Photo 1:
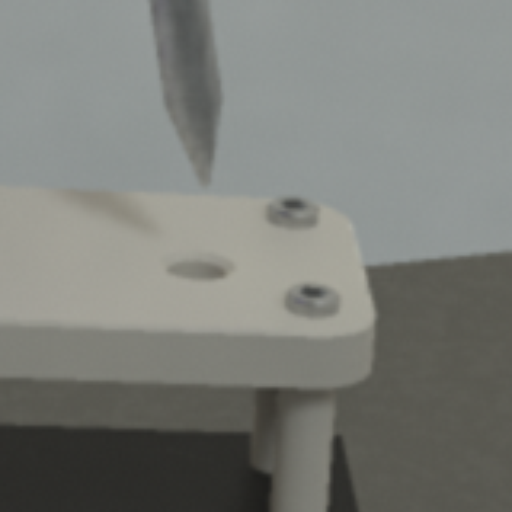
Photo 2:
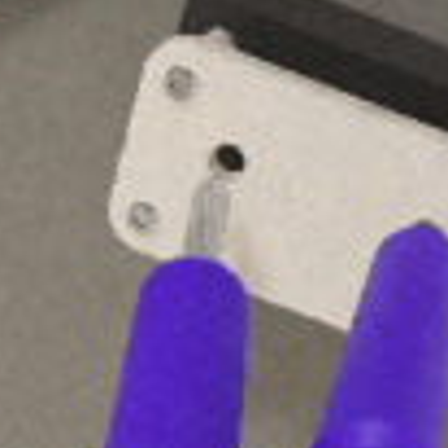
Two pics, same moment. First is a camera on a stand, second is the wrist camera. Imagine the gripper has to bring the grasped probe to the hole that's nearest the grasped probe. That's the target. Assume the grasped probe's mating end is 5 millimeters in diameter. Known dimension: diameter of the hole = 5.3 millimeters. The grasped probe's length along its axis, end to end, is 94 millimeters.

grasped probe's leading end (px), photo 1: (205,185)
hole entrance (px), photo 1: (197,265)
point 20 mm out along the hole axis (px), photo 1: (208,44)
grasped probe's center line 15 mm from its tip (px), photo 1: (181,14)
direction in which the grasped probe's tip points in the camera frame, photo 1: [0.08, 0.87, 0.48]
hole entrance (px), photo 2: (226,164)
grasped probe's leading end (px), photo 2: (213,175)
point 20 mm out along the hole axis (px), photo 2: (193,209)
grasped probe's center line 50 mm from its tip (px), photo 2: (184,371)
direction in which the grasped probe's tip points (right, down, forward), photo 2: [0.00, -0.60, 0.80]
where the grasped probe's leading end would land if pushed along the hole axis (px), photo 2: (225,159)
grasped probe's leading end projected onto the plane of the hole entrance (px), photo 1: (201,268)
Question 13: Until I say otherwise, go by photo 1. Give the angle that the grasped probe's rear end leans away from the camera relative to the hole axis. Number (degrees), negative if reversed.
3
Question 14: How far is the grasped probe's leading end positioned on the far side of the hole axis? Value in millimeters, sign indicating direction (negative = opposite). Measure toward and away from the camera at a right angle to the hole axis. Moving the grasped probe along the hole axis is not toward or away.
-1
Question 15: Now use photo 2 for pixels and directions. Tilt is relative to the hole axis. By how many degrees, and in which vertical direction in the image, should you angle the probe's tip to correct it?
7° down
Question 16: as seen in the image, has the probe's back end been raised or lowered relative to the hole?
it's been lowered.
